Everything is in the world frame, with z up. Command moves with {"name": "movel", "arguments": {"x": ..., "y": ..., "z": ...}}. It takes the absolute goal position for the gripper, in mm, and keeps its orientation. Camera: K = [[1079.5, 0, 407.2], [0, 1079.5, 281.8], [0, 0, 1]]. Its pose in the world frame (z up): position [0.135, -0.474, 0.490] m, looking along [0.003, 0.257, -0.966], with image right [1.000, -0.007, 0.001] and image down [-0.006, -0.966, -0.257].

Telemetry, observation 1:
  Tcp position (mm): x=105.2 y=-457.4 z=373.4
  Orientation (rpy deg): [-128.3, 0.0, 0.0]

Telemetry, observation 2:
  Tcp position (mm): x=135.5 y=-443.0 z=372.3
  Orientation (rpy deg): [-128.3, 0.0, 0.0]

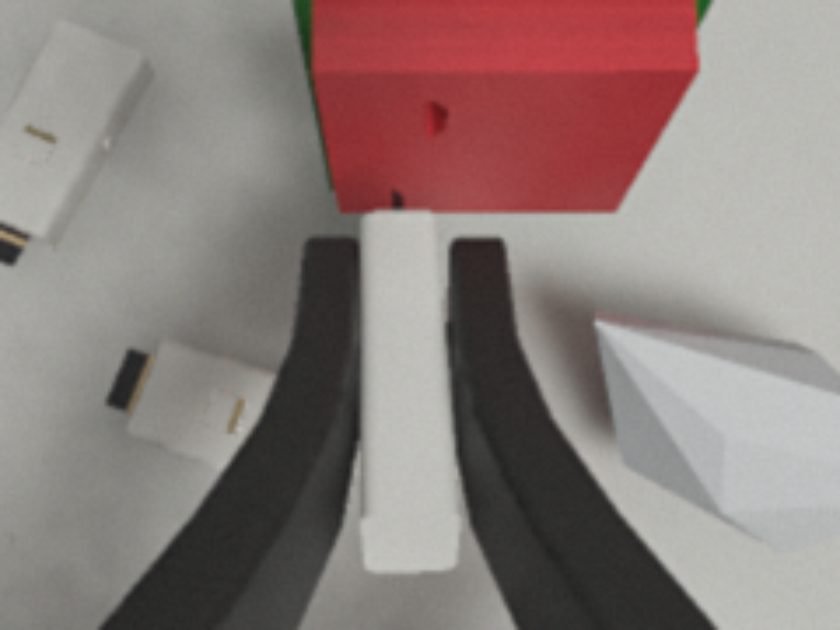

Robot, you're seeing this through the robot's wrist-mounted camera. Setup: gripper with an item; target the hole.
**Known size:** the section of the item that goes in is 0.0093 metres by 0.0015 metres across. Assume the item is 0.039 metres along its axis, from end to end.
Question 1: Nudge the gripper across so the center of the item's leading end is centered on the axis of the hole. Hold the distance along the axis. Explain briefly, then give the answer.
Now at x=135.5 y=-443.0 z=372.3
Move by x=4.5 y=0.0 z=0.5
x: 135.5 + 4.5 = 140.0
y: -443.0 + 0.0 = -443.0
z: 372.3 + 0.5 = 372.8
Answer: {"name": "movel", "arguments": {"x": 140.0, "y": -443.0, "z": 372.8}}

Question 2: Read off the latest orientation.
[-128.3, 0.0, 0.0]

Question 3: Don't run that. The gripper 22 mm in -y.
{"name": "movel", "arguments": {"x": 135.5, "y": -465.0, "z": 372.3}}
